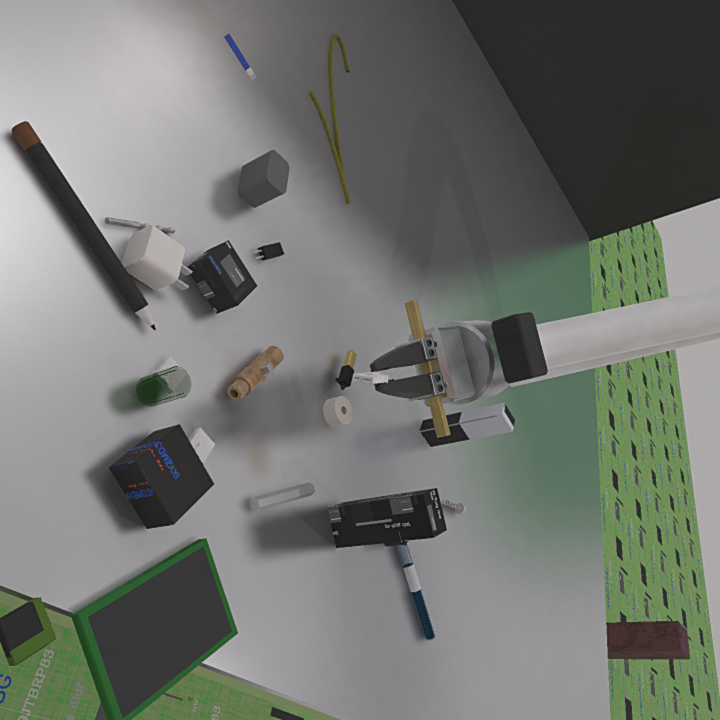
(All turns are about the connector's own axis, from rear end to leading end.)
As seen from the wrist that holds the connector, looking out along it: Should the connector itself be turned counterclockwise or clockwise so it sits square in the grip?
Clockwise
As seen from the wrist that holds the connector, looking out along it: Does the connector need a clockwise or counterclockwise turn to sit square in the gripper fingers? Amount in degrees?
20° clockwise
